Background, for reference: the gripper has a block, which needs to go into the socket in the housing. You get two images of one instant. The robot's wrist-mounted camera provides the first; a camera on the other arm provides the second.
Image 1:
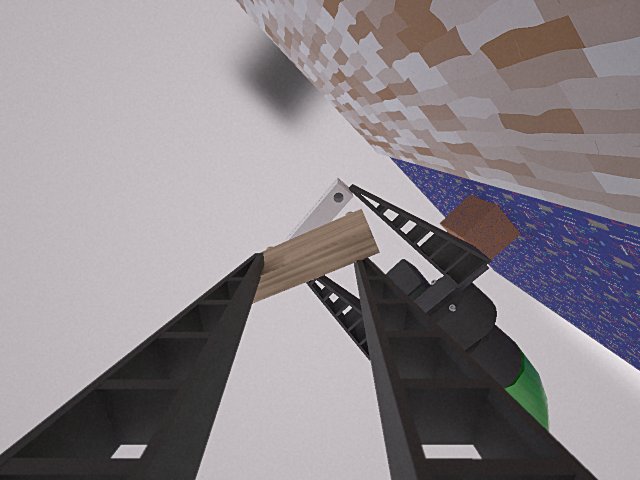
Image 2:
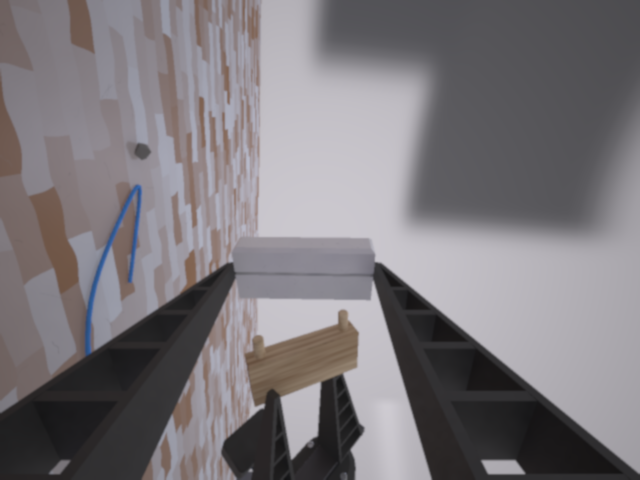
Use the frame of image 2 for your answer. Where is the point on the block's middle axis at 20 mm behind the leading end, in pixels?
(304, 354)
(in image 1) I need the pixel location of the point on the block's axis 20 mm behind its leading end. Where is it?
(307, 250)
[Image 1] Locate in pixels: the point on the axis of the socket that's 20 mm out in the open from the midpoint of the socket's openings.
(310, 237)
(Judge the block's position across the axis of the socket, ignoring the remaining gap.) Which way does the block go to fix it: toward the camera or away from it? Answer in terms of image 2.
Toward the camera, 2 mm.
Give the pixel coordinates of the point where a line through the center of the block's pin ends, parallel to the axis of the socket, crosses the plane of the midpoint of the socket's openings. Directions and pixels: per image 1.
(313, 221)
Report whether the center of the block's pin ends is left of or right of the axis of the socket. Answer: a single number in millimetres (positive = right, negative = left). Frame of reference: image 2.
-2
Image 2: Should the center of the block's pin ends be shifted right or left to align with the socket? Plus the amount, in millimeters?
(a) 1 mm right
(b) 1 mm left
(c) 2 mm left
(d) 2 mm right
d
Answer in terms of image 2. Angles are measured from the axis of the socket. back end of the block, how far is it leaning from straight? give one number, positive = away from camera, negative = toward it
-4°
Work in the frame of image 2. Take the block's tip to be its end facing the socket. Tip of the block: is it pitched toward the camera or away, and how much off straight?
Away, 4°
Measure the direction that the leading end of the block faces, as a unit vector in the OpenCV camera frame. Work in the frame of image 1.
[0.01, -0.39, 0.92]
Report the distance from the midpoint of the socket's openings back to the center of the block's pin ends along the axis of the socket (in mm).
23 mm
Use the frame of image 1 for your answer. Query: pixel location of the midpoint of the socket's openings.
(313, 226)
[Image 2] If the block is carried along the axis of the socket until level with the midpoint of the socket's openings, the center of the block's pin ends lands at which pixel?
(301, 287)
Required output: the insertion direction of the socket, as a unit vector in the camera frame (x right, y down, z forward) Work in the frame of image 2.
[0.00, -0.87, -0.48]
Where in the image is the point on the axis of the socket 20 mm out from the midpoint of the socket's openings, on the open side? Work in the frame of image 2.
(306, 322)
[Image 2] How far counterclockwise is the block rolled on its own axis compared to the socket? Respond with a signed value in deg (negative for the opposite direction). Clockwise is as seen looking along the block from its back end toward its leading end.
-25
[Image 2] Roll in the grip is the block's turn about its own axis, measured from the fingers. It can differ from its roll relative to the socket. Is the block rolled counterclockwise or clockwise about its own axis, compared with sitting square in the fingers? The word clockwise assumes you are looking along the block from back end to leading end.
Counterclockwise
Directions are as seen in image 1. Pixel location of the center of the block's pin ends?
(309, 233)
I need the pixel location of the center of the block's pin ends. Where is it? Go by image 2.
(302, 324)
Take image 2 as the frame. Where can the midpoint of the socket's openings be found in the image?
(305, 290)
